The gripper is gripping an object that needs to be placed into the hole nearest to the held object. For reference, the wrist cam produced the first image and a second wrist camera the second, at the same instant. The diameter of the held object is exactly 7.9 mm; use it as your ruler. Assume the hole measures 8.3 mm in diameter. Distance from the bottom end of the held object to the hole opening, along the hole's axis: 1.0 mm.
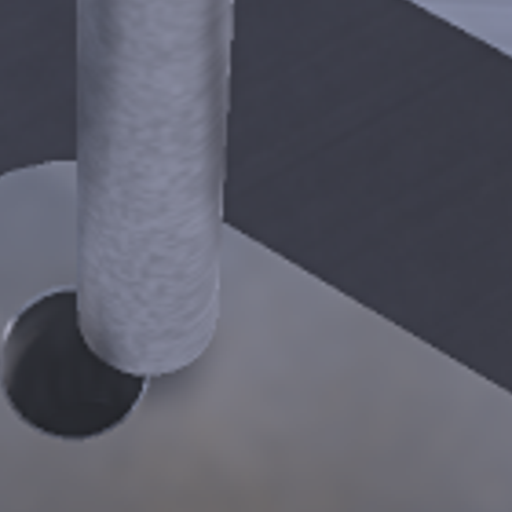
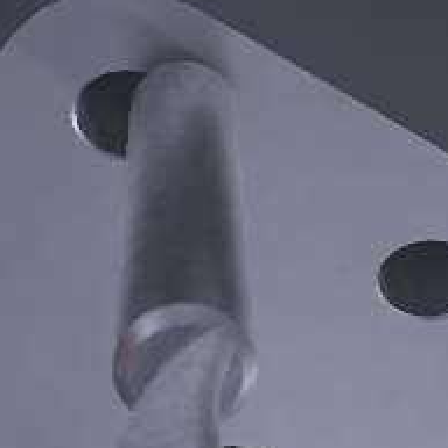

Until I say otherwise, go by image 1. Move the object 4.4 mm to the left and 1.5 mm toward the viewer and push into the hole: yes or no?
No. Tilt the object's rear end 4 degrees to the left and 15 degrees toward the viewer, pivoting on its leading end. Then make that move, and slide it straight in.
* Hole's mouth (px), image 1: (74, 360)
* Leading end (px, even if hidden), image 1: (147, 320)
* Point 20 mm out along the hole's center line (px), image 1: (56, 238)
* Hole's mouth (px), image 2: (128, 116)
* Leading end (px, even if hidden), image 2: (182, 106)
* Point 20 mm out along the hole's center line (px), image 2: (107, 296)
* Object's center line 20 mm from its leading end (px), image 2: (183, 221)
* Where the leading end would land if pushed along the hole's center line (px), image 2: (183, 98)
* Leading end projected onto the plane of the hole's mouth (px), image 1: (147, 326)
